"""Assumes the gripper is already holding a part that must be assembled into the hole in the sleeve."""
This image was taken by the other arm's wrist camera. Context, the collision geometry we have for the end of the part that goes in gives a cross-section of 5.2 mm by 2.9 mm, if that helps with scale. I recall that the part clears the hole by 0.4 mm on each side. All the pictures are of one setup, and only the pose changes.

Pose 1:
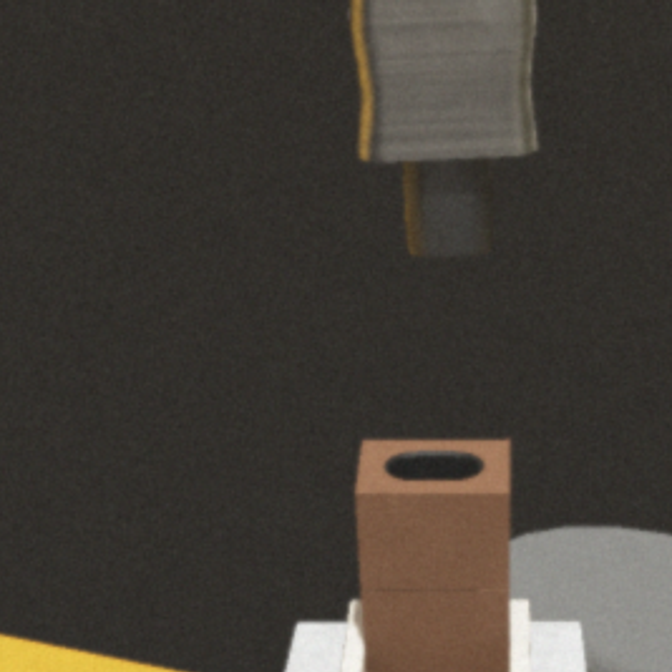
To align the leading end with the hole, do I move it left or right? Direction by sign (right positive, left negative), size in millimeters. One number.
-1.3
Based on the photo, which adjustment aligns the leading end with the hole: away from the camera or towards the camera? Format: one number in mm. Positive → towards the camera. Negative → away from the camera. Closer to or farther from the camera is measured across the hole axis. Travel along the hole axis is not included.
1.5
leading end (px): (450, 248)
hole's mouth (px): (434, 465)
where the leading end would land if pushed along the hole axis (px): (454, 454)

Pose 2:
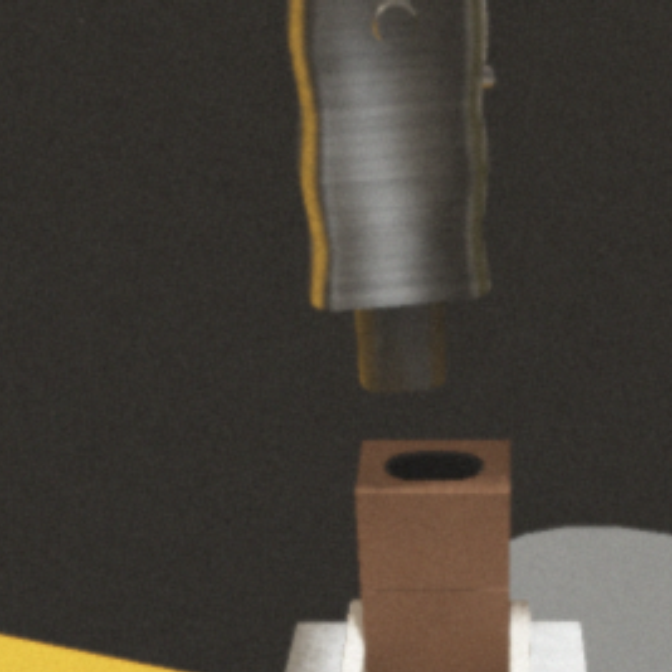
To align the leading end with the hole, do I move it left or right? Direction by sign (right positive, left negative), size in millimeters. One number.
1.7
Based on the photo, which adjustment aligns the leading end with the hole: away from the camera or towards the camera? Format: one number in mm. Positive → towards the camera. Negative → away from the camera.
-3.8
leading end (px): (403, 379)
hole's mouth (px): (434, 465)
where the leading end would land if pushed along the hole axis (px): (408, 494)

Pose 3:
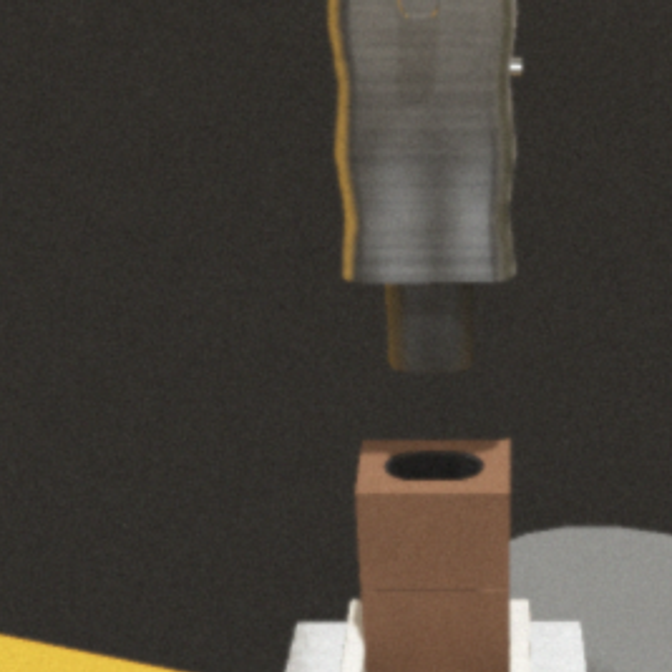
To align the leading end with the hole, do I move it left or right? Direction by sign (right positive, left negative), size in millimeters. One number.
0.0
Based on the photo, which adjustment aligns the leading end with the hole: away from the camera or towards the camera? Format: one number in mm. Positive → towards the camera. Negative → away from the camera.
0.0
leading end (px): (431, 362)
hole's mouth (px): (434, 465)
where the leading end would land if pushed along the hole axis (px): (434, 465)

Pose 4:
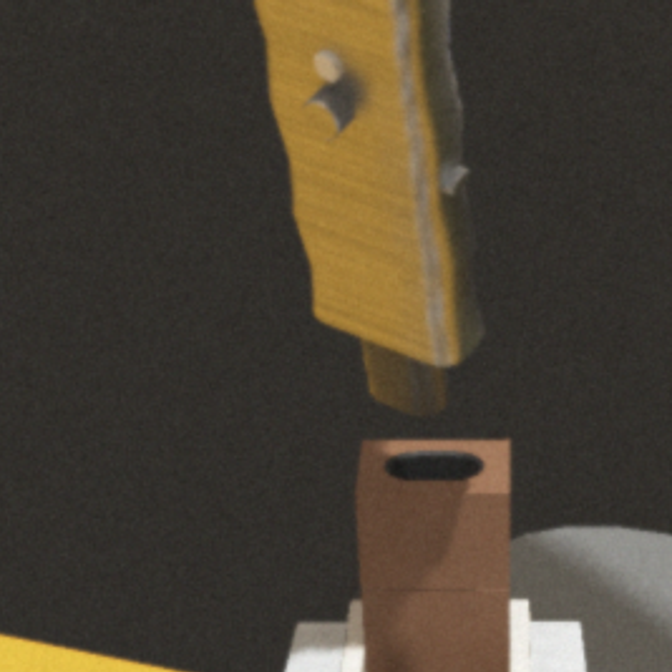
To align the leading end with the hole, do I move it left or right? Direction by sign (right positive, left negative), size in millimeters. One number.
1.4
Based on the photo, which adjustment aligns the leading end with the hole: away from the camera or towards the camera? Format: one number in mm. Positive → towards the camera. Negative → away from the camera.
-2.7
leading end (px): (409, 393)
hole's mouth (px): (434, 465)
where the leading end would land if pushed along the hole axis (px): (413, 486)

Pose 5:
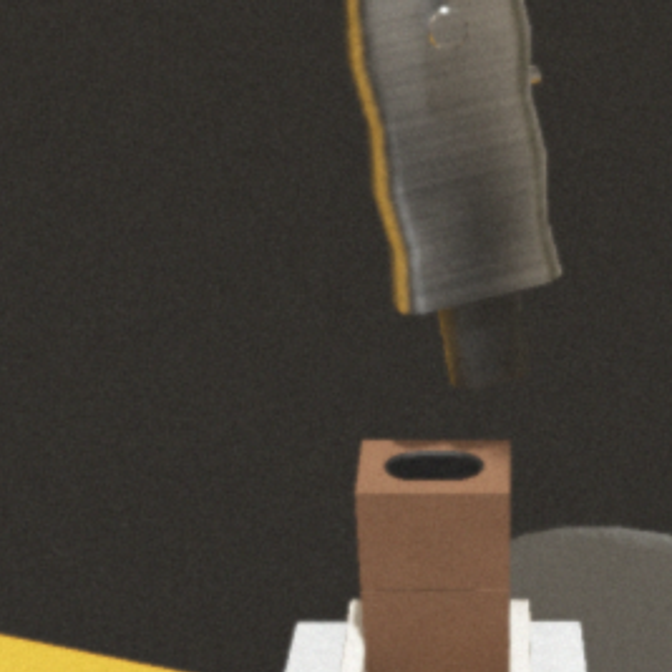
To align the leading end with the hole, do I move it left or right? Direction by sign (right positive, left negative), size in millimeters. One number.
-3.7
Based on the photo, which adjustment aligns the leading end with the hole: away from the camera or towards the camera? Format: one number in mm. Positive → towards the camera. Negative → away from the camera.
2.3
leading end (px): (491, 375)
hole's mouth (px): (434, 465)
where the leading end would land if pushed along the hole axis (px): (491, 448)

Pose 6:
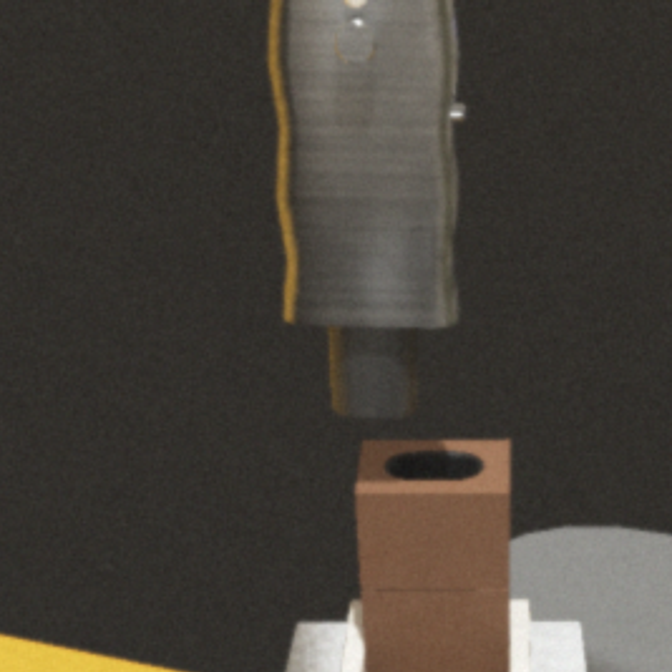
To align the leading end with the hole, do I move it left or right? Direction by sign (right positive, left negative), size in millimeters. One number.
3.5
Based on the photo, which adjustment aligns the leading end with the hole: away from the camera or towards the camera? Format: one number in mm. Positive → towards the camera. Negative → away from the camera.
-2.1
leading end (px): (375, 408)
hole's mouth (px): (434, 465)
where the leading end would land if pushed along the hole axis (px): (378, 483)

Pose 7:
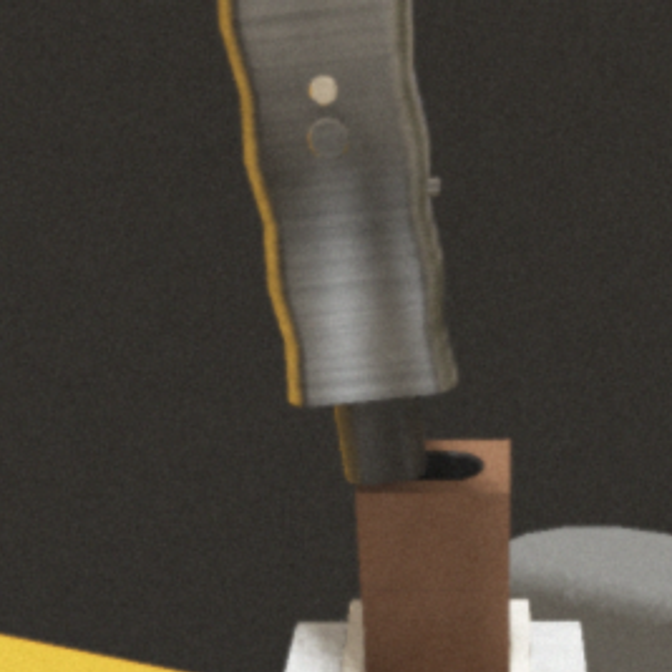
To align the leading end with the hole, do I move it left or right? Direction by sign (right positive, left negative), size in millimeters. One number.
3.0
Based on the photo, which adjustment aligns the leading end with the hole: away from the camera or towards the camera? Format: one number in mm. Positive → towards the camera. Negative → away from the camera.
-1.5
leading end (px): (387, 472)
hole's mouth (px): (434, 465)
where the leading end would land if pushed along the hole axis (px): (387, 478)

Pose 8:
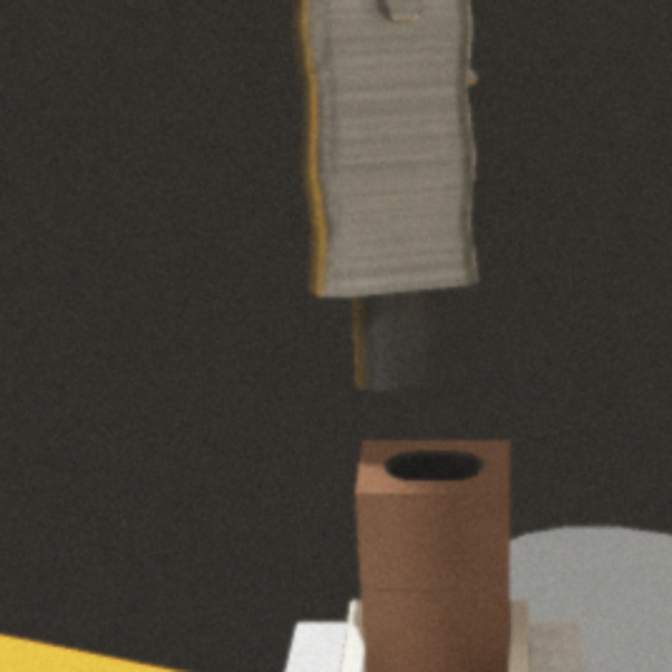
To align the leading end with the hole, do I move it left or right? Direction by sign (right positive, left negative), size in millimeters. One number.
2.1
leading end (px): (398, 384)
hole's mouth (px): (434, 465)
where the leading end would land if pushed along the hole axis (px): (401, 466)
